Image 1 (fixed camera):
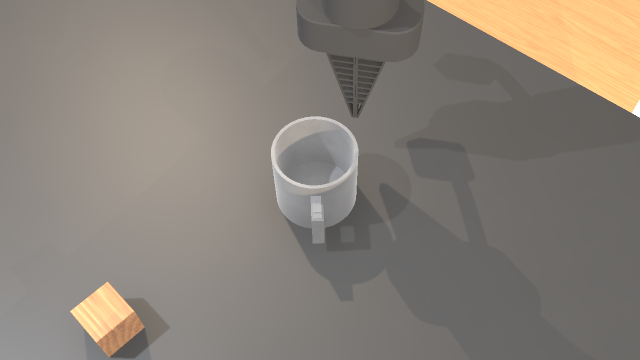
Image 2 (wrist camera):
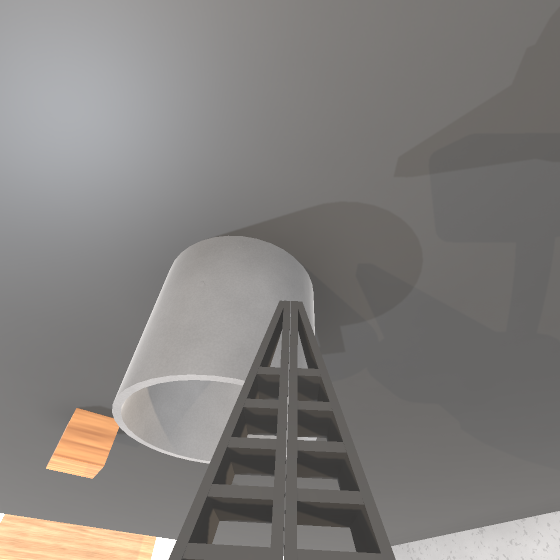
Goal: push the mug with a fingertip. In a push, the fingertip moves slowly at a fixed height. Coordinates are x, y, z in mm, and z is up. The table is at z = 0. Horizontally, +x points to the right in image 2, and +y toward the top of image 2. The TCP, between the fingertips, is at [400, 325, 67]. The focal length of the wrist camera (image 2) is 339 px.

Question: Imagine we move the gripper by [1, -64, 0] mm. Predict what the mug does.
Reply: It slides, and turns clockwise by about 30° (seen from above).

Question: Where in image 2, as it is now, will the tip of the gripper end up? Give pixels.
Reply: [289, 404]

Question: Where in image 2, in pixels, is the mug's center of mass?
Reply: [236, 345]
